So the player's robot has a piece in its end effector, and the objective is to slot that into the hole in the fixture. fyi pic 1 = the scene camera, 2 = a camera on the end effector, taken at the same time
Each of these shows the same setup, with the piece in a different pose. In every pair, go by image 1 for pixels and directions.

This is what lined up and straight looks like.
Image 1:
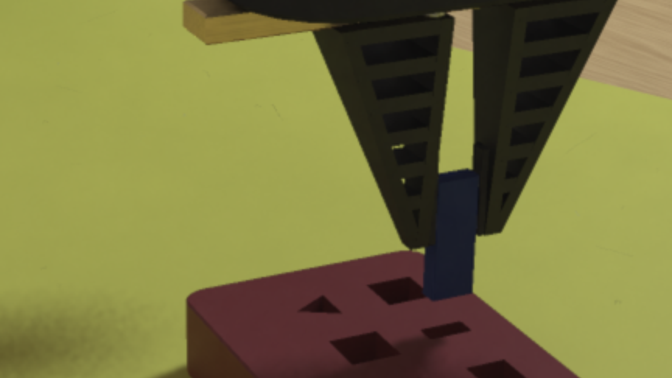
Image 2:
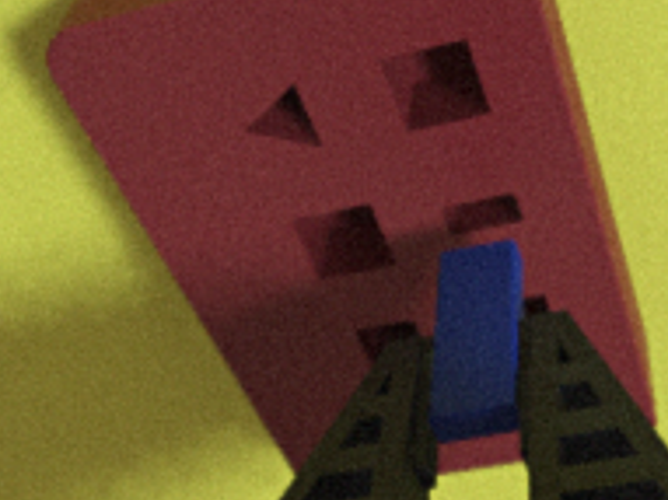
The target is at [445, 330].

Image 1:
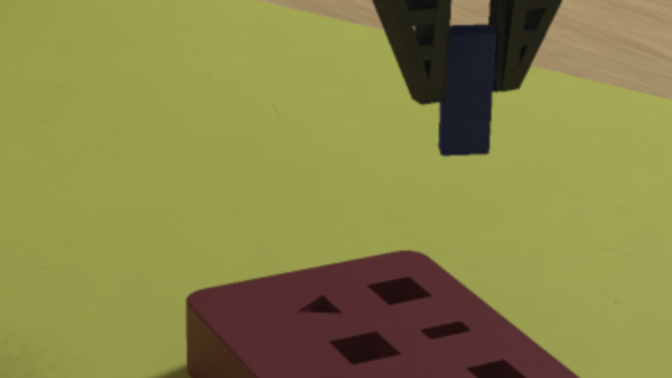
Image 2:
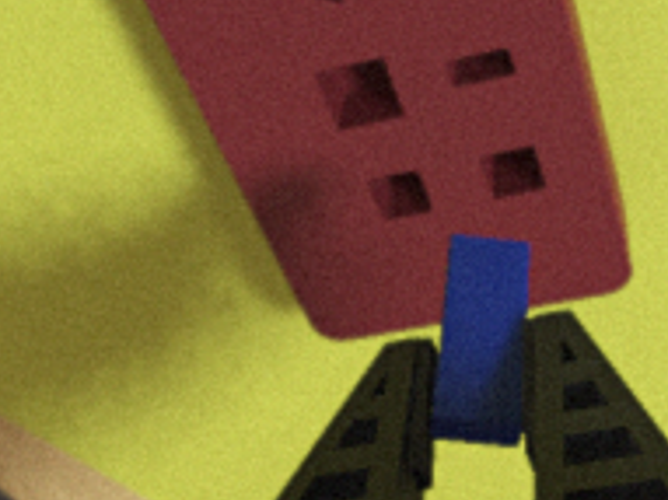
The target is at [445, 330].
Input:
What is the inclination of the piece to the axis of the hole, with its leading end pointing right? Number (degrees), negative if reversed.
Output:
0

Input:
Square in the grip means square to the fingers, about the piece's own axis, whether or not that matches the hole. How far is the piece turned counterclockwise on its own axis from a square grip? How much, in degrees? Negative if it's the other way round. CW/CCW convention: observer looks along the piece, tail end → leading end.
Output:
-21

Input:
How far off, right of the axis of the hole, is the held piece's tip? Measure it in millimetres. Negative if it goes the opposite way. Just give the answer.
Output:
1.9
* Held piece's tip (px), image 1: [463, 149]
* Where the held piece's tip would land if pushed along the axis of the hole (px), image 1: [454, 330]

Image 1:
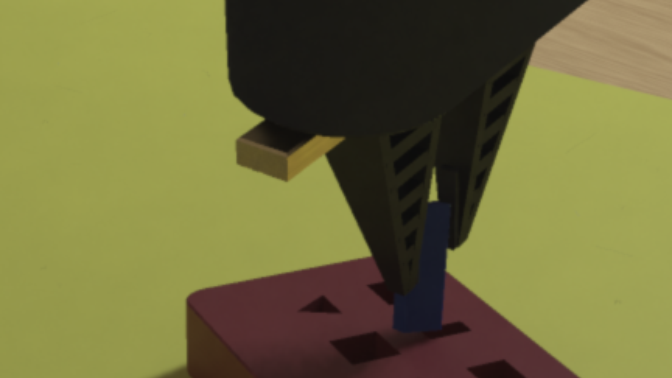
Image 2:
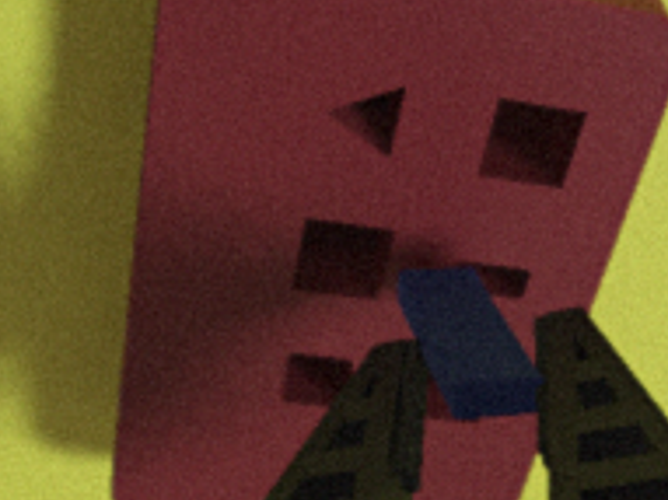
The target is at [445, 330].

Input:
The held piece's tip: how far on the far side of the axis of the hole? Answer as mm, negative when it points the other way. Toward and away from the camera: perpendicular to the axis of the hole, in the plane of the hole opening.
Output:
-4.3

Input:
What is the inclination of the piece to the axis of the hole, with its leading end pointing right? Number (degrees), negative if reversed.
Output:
-2

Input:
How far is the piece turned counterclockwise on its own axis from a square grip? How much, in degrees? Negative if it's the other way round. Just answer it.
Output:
-22

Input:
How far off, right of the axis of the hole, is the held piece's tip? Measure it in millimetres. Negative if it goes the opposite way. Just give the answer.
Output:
-6.4
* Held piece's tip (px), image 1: [416, 328]
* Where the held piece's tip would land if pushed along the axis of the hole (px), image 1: [416, 337]

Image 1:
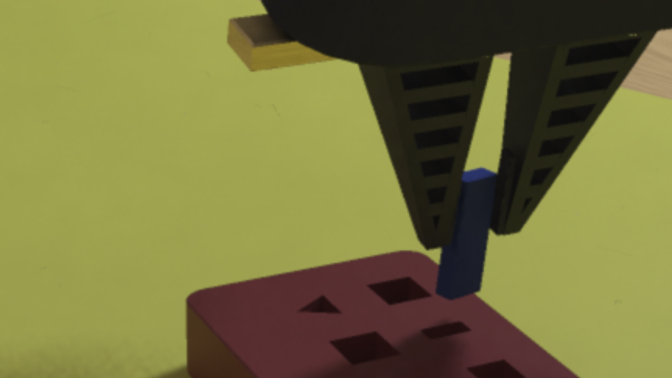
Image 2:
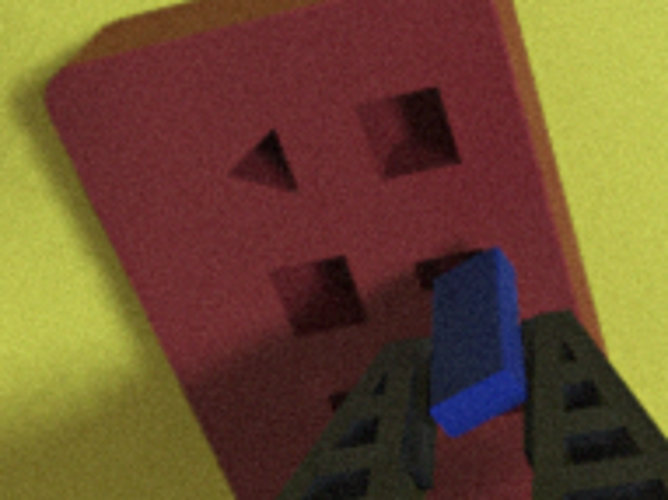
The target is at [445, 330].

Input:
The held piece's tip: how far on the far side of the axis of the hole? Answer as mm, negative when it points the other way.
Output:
4.6

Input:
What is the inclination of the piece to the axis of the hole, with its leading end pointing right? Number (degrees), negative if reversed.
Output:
-5

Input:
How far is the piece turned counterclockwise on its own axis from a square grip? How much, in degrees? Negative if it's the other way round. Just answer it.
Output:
17

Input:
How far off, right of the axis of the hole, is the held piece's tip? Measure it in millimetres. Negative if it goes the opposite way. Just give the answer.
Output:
2.3
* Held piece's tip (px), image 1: [458, 291]
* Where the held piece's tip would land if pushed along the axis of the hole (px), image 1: [456, 321]

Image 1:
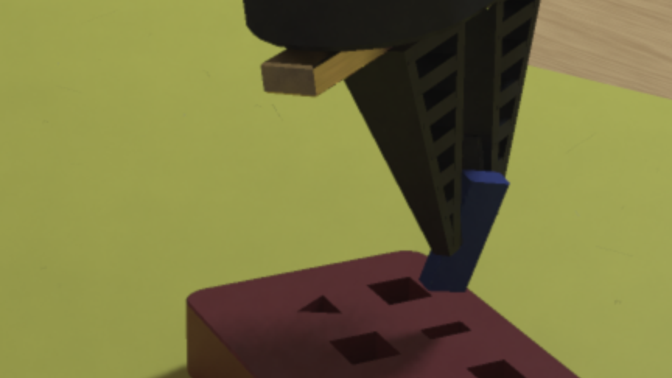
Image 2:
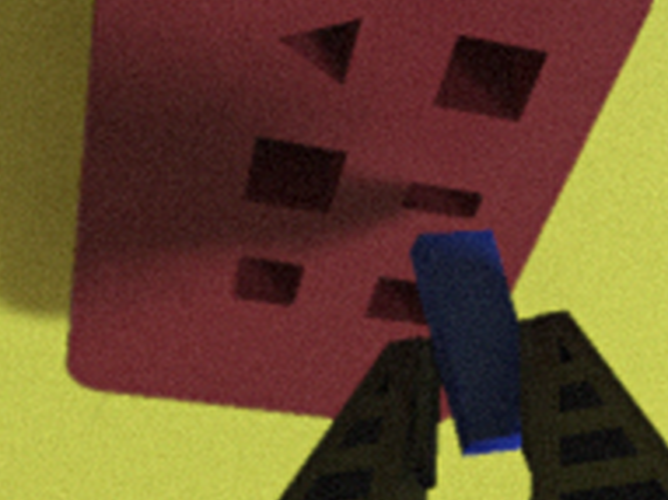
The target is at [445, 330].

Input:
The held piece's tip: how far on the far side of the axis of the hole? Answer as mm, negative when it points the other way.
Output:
2.2

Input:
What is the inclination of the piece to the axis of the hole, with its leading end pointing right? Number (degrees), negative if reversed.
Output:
-17

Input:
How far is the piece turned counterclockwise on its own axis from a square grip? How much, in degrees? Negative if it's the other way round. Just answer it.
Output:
-34

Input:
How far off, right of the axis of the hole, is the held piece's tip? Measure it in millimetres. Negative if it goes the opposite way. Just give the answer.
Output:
-1.3
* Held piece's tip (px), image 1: [442, 285]
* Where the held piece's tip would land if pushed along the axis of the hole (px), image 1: [440, 325]

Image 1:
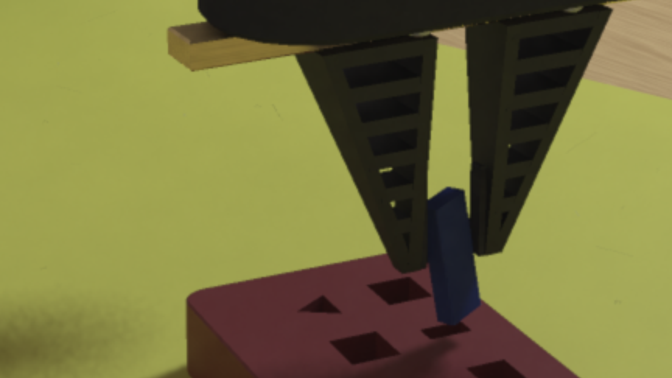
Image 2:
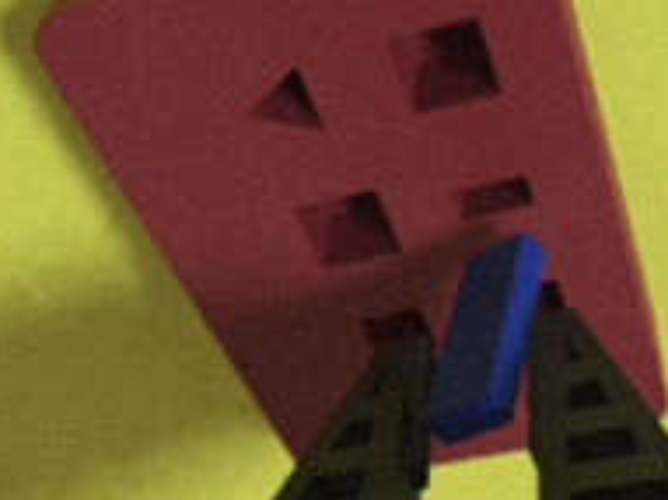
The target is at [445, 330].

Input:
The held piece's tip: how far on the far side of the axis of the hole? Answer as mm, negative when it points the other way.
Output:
-3.9

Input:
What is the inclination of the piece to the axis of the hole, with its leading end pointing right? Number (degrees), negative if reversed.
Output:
10

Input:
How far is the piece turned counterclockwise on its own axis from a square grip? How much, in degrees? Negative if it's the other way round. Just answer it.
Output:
23

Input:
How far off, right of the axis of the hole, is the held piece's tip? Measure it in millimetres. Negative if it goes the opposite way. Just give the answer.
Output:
2.7
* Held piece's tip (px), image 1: [459, 312]
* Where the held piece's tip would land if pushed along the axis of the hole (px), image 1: [457, 339]
